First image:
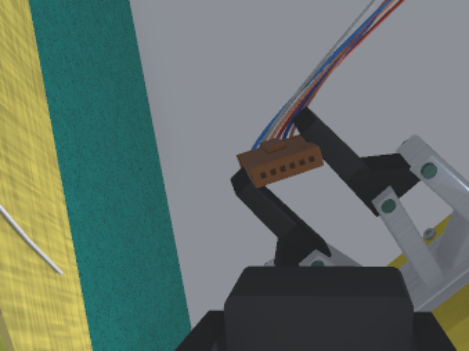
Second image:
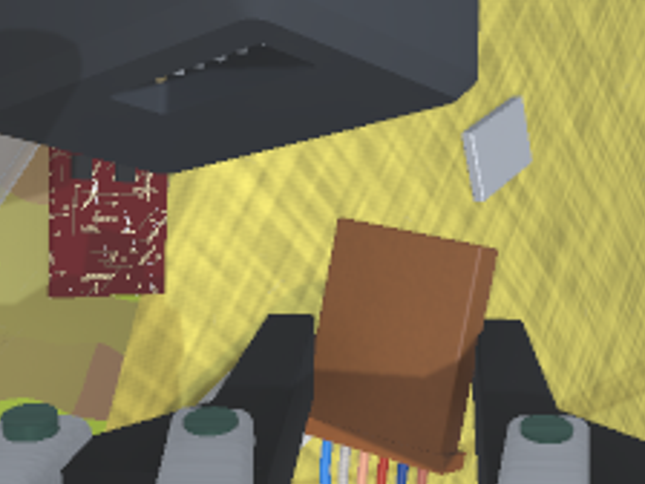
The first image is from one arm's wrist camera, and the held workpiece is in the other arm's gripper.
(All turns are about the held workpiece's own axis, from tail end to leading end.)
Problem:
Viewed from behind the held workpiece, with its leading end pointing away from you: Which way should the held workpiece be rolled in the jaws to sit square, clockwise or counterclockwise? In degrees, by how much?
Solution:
clockwise, 26°

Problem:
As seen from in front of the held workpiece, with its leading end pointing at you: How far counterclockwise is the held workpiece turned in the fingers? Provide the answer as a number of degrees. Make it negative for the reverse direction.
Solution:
-26

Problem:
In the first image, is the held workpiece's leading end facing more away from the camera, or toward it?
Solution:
toward

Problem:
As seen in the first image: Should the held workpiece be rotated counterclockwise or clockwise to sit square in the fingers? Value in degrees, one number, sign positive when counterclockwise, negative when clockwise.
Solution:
26
